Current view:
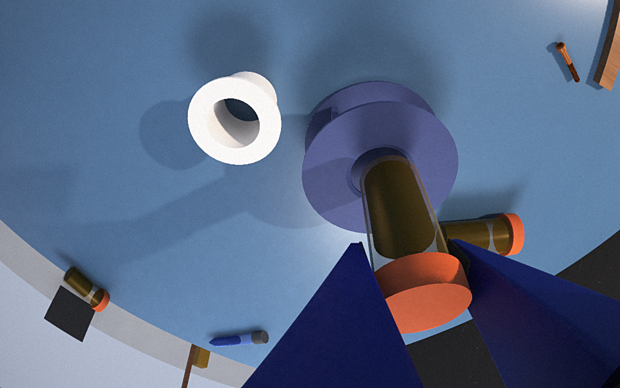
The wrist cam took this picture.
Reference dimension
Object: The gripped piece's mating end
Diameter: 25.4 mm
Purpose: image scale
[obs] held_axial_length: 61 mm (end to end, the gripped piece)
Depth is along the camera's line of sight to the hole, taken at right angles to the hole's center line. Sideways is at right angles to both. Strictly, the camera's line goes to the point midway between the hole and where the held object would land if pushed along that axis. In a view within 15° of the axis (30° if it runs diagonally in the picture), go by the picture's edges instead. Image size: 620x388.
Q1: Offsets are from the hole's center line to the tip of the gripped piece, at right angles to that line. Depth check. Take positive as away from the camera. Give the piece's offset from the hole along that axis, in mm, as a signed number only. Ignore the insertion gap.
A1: -4.6
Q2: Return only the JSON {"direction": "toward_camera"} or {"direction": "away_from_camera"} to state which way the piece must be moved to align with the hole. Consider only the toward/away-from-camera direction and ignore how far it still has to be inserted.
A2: {"direction": "away_from_camera"}
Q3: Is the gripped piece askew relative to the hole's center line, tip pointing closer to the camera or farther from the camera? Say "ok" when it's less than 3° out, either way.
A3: ok
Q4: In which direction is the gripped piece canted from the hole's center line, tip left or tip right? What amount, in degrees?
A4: 0°
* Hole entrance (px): [381, 175]
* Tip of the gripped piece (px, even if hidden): [388, 179]
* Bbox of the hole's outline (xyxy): [350, 148, 411, 198]
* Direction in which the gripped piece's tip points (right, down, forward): [0.04, -0.64, 0.77]
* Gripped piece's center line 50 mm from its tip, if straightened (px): [414, 279]
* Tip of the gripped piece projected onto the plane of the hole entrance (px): [384, 165]
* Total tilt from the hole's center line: 0°
